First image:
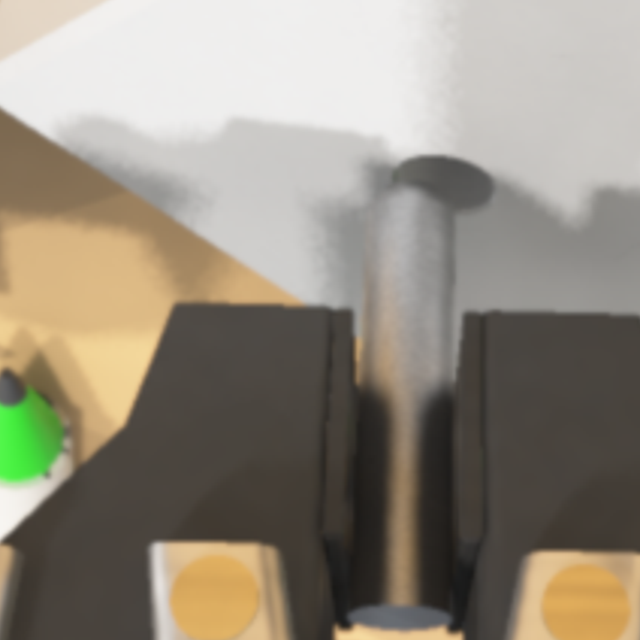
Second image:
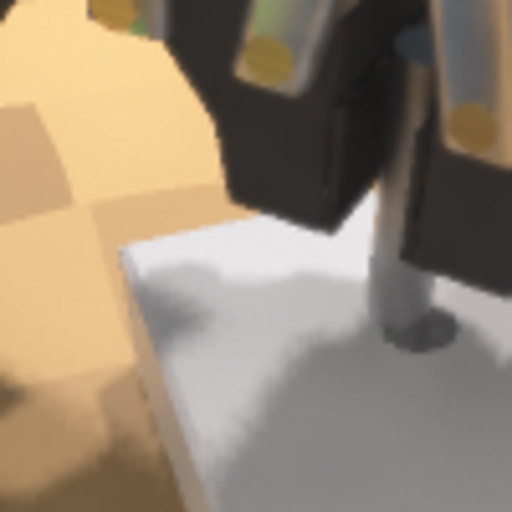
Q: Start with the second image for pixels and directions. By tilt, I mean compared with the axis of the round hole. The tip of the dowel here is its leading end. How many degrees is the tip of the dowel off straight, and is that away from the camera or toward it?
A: 2°, away from the camera

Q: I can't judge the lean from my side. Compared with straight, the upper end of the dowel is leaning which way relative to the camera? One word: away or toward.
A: toward

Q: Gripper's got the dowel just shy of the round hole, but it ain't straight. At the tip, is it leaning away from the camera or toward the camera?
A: Away

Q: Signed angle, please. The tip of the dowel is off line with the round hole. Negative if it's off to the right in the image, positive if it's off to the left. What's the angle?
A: 9°

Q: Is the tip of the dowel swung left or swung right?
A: It's swung left.

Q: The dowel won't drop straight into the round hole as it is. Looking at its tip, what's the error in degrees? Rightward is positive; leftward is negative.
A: -9°

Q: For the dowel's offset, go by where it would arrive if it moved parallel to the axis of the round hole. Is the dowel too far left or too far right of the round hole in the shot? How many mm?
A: Left, 2.4 mm

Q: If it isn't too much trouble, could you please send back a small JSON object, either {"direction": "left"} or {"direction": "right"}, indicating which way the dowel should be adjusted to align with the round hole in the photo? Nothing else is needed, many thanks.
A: {"direction": "right"}

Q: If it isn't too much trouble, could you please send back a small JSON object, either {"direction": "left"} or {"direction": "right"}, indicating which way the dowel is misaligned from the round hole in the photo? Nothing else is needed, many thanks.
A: {"direction": "left"}
